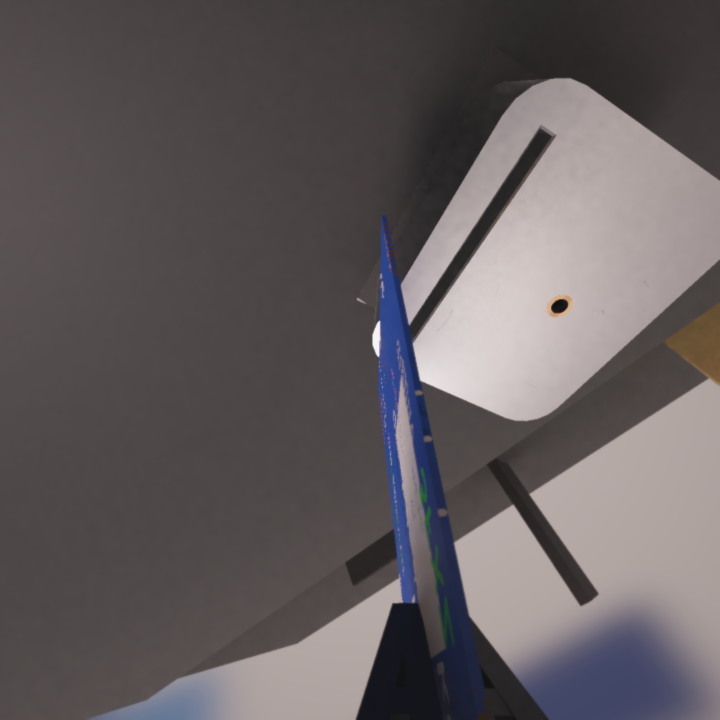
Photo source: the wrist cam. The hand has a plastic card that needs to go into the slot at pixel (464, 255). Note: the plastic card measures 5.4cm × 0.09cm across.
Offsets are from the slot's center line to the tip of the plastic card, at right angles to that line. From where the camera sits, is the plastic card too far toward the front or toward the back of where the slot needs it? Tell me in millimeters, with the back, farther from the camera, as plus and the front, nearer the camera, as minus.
+9.1 mm
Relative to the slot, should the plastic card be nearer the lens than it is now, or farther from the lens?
Nearer
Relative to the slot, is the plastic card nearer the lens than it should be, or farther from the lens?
Farther
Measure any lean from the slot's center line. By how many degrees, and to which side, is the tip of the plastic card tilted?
4° to the left
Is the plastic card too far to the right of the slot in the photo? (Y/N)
N
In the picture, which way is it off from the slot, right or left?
left
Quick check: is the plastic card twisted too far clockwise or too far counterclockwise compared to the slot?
counterclockwise
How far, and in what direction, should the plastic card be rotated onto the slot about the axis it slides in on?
27 degrees clockwise
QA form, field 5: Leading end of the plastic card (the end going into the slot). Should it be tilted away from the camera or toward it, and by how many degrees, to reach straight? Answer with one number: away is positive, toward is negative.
14°
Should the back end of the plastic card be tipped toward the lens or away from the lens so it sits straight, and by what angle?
Toward the lens, 14°
